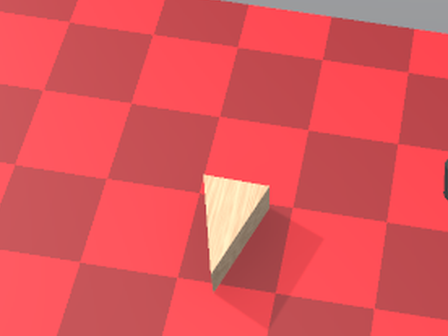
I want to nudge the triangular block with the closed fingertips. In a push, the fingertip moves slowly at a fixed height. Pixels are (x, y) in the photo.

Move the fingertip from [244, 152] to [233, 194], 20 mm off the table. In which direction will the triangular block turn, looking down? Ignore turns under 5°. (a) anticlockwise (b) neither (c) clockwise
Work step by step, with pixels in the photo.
In the photo, it goes mostly down.
The center of mass is at [229, 221]. Projected to the push's height, it's at [228, 214].
The push's line passes through the center of mass.
Pushing down, through the center of mass, slides it with almost no turn.
Answer: b
